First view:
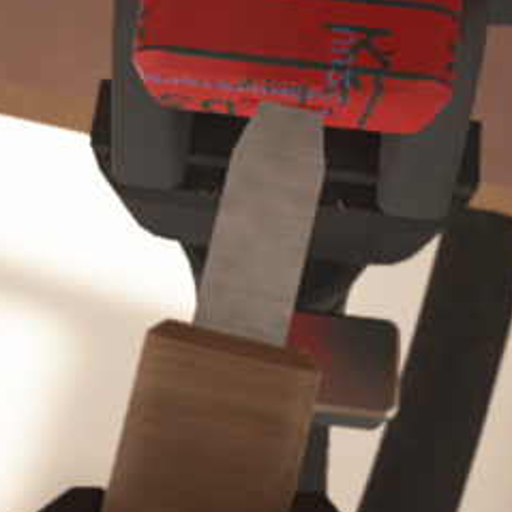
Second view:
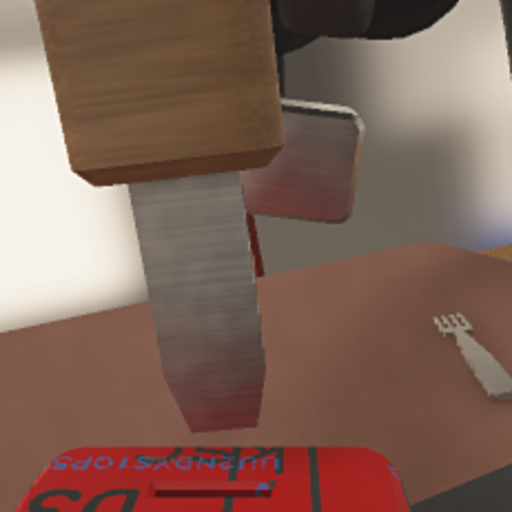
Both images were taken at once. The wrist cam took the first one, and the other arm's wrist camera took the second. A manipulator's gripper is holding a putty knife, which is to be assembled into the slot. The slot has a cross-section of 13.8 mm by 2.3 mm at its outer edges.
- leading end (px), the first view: (291, 107)
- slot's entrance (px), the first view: (287, 107)
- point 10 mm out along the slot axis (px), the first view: (280, 171)
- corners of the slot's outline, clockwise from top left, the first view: (243, 100), (333, 110), (331, 114), (243, 104)
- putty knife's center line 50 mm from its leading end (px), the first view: (206, 467)
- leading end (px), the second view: (224, 428)
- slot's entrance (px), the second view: (213, 489)
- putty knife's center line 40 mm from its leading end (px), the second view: (171, 102)
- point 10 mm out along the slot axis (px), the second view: (209, 410)
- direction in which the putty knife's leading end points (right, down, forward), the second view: [0.11, 0.94, 0.33]
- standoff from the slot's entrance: 3 mm
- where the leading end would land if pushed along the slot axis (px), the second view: (225, 450)
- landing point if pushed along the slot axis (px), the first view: (294, 85)
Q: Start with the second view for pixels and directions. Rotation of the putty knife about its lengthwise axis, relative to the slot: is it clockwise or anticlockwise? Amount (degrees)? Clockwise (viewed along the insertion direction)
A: clockwise, 1.7 degrees
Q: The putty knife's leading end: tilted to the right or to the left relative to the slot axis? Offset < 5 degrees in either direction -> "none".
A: right
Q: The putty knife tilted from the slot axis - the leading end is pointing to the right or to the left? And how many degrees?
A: right, 6.6 degrees
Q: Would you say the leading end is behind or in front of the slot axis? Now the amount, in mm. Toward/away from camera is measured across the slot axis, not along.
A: behind, 10 mm
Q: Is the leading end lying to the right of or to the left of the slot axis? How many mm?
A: right, 2 mm
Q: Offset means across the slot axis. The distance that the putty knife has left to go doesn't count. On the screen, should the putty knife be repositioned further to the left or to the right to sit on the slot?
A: It should be repositioned further to the left.
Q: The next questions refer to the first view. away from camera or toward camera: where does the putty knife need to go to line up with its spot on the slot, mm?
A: away from camera, 10 mm
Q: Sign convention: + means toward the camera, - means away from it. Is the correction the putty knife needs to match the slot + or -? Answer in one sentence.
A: The correction is -.
